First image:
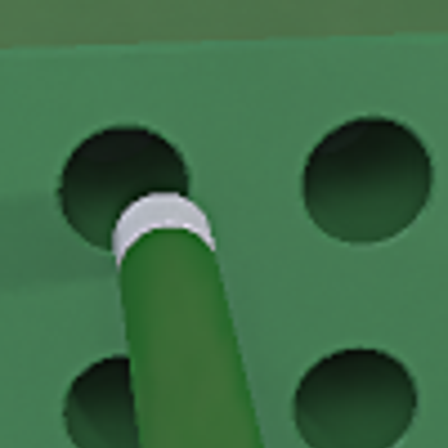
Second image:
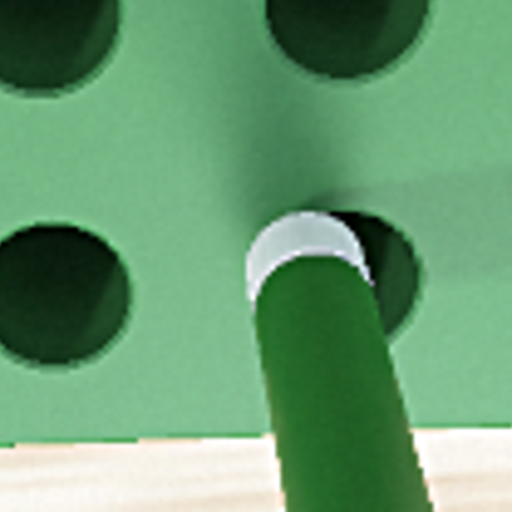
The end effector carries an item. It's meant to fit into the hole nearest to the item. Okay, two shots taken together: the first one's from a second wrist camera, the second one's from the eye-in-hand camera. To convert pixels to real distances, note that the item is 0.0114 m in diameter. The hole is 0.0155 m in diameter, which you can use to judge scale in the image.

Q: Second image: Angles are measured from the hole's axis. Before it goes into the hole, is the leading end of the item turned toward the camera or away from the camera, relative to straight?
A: away
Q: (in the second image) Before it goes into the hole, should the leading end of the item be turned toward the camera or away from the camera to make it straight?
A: toward
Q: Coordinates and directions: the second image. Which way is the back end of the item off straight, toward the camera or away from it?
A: Toward the camera, by 3°.
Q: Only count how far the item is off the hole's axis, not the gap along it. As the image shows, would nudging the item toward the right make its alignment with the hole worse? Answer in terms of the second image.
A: No
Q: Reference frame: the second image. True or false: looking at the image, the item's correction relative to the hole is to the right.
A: True
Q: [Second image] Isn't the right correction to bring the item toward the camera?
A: No
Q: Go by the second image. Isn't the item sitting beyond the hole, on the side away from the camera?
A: No
